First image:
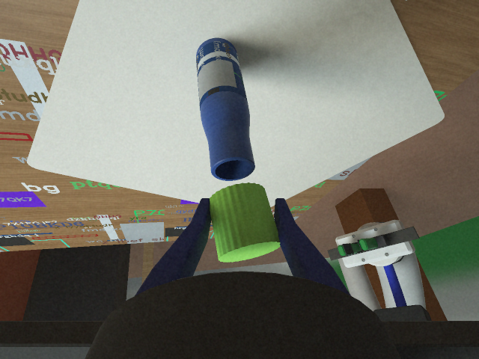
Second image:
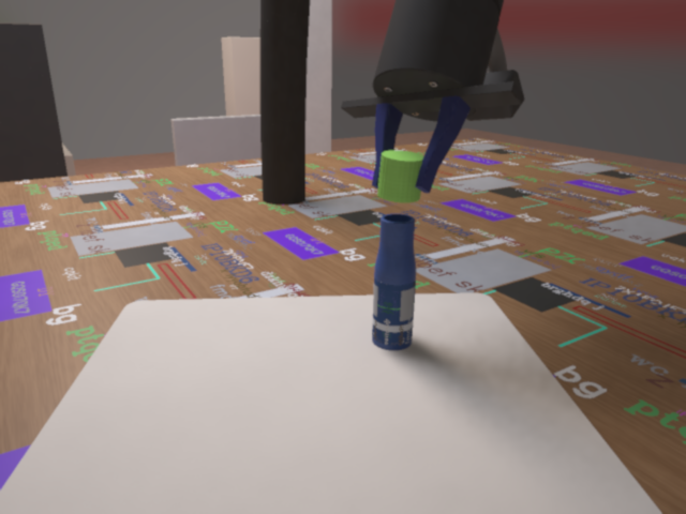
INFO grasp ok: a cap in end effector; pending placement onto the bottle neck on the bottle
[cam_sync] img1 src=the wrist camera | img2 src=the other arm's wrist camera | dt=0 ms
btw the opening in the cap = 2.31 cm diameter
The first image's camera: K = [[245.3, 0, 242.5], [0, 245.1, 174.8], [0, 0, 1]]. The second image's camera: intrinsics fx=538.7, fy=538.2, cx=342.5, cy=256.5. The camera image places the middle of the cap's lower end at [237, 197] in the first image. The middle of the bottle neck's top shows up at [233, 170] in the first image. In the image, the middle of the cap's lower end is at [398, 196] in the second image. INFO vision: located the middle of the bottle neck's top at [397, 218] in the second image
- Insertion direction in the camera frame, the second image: [-0.01, 0.94, 0.35]
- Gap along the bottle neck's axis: 14.5 mm
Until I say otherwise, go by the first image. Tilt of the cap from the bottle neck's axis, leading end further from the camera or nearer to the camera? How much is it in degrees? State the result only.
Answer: 0 degrees
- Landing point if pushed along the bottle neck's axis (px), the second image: [397, 218]
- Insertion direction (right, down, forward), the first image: [-0.14, -0.86, 0.49]
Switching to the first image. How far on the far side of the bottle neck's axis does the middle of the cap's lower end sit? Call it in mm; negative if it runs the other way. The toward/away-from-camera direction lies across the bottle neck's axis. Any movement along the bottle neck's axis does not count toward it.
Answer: 0.2
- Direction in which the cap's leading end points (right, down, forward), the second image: [-0.07, 0.91, 0.41]
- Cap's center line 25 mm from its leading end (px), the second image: [403, 156]
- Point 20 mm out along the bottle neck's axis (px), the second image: [399, 187]
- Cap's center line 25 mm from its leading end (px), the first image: [250, 250]
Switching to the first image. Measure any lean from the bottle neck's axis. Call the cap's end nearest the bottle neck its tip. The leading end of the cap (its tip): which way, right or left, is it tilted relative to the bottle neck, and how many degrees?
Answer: Left, 5°
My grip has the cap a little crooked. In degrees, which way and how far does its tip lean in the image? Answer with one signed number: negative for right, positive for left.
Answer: 5°
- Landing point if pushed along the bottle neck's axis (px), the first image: [233, 170]
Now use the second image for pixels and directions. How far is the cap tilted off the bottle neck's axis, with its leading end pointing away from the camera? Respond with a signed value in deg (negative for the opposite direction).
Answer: 3
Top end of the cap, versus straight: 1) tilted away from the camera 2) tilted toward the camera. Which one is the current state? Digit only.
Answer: 2
